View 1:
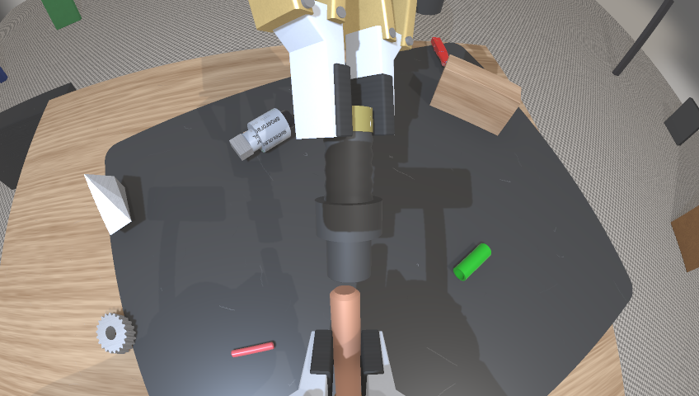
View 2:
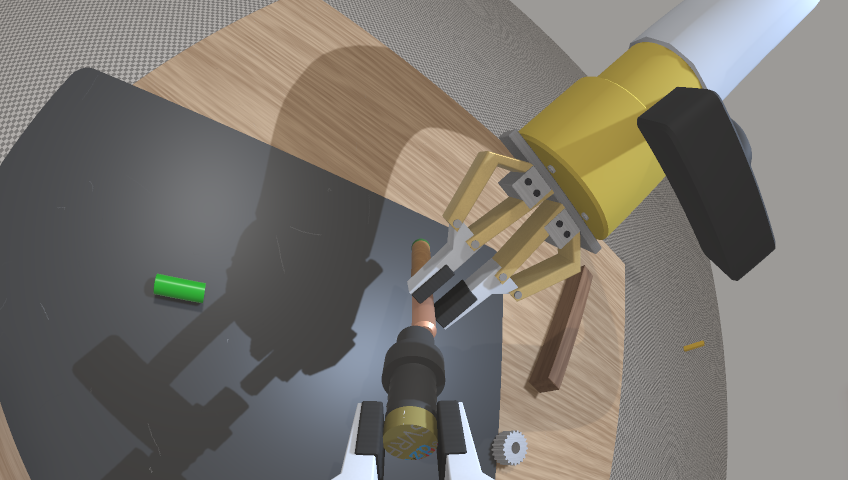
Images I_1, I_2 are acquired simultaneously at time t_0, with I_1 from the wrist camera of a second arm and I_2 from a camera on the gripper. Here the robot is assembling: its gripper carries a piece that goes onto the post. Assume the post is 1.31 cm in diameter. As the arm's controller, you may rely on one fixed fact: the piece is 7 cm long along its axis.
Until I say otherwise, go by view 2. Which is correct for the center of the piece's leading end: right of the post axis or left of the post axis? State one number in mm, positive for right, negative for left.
-4.5
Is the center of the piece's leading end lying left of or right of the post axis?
left
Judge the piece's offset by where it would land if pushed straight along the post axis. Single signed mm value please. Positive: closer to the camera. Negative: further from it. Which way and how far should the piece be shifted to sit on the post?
1.2
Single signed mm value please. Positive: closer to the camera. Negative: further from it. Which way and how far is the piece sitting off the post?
-1.2
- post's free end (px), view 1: (344, 289)
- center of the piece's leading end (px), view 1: (348, 274)
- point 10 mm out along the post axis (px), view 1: (344, 268)
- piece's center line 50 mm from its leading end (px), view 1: (348, 157)
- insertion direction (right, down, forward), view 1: [0.03, 0.98, 0.18]
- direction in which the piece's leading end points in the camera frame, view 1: [0.01, 0.99, 0.16]
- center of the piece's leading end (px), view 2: (415, 341)
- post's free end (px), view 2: (424, 333)
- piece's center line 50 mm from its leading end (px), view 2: (411, 407)
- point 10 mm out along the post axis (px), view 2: (424, 344)
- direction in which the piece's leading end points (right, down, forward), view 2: [0.02, -0.30, 0.95]
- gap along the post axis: 5.4 mm
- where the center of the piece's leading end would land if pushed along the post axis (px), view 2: (415, 335)
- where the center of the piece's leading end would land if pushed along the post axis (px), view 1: (349, 285)
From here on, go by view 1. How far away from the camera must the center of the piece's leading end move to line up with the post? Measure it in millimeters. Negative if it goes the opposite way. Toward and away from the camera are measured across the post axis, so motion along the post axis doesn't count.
-4.2
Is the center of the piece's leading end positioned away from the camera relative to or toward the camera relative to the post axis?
away
